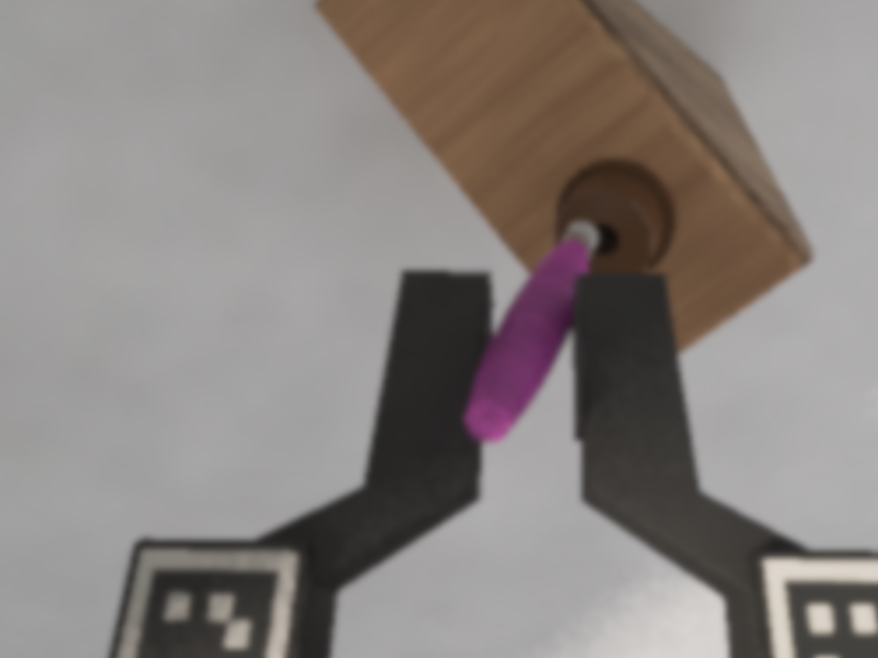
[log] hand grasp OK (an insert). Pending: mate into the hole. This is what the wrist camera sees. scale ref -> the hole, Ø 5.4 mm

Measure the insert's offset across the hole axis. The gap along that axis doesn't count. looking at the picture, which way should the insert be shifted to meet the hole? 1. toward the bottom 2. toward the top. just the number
1
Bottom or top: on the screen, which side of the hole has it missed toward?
top
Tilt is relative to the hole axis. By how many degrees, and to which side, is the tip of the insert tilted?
4° to the left
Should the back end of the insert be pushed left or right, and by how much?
Left, 4°
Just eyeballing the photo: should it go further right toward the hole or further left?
It should go further right.
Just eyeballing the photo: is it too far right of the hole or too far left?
It's too far left.
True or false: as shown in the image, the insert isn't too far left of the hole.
False
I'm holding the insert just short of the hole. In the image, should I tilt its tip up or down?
Up
